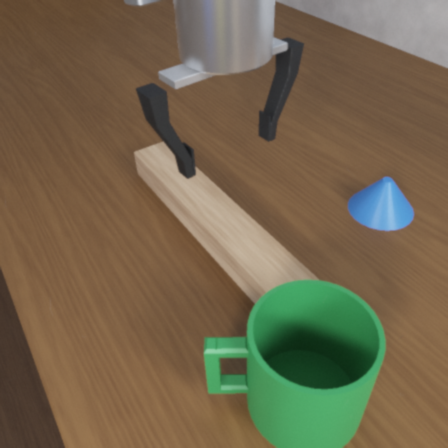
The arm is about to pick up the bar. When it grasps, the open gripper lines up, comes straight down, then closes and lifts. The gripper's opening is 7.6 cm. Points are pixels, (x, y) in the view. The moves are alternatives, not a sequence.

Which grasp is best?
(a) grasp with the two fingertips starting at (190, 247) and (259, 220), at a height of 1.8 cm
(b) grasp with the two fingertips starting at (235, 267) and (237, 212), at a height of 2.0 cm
(a)
